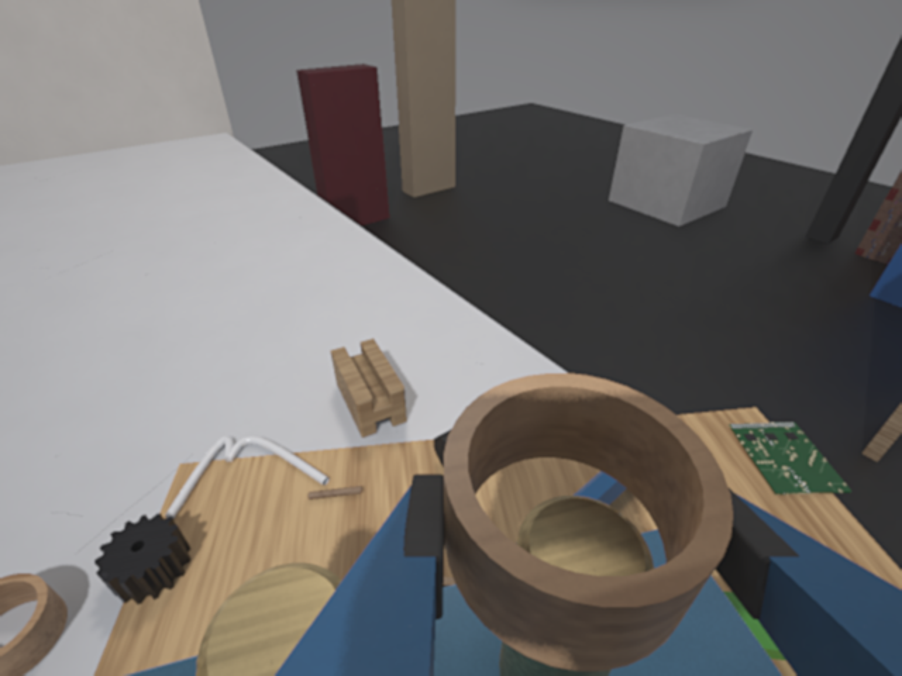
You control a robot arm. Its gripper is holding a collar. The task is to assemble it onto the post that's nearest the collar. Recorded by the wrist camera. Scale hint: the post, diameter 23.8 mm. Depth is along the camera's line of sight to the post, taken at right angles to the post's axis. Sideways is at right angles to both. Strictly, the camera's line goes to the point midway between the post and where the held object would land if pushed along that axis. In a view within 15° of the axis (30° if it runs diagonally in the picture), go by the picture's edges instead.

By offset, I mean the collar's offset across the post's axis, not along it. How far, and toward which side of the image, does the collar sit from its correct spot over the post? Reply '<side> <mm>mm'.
left 4.3mm
